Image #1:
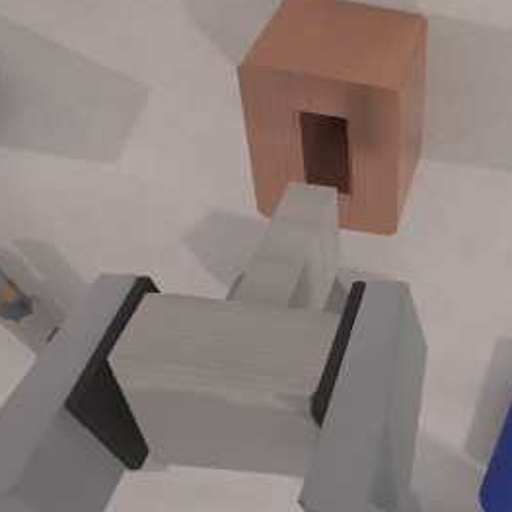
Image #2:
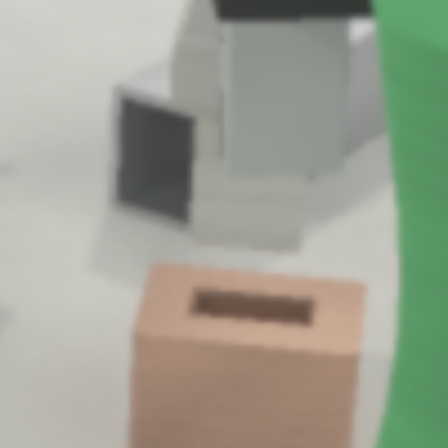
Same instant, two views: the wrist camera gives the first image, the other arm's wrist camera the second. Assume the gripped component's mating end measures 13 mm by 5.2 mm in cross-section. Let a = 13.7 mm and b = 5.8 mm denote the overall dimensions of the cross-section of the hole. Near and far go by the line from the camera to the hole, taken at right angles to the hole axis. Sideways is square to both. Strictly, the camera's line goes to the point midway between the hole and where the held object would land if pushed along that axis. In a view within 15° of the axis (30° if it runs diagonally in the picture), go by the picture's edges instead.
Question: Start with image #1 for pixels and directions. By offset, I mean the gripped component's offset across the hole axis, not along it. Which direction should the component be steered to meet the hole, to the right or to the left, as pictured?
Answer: It should be steered to the left.
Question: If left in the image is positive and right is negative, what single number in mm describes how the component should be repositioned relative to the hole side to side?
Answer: +2.3 mm
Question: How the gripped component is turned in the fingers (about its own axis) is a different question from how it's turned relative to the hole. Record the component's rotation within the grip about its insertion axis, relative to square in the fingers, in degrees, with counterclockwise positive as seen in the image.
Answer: -10°
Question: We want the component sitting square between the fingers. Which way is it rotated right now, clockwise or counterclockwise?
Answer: Right now it's rotated clockwise, by 10°.
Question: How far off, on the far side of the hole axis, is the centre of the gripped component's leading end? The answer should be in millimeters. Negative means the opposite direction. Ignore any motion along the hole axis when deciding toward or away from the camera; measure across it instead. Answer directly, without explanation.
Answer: 0.5
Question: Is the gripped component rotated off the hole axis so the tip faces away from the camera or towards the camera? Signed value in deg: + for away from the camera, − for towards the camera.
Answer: 0
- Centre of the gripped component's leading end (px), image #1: (318, 219)
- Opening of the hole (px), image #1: (324, 158)
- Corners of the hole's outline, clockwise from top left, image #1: (297, 114), (345, 122), (348, 198), (304, 191)
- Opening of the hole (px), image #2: (252, 306)
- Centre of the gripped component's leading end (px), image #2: (246, 241)
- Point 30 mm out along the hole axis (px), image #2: (268, 74)
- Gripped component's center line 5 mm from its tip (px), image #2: (248, 203)
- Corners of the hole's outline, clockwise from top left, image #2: (198, 290), (310, 301), (307, 323), (193, 312)
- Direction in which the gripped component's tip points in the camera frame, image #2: [-0.06, 0.92, 0.40]
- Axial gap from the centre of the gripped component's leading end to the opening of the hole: 9.6 mm
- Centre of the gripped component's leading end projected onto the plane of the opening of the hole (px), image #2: (241, 313)
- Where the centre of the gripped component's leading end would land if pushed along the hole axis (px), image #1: (340, 167)
